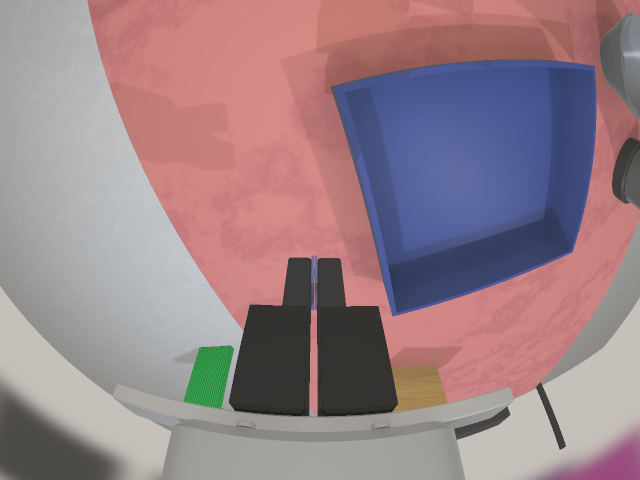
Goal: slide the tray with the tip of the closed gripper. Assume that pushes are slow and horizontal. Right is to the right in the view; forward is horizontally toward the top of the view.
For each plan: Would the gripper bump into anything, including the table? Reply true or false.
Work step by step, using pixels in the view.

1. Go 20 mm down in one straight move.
Path of the gripper's tip: (314, 270) to (314, 245)
Height above the table: 88 mm to 68 mm
Nothing is in the way.
Answer: false
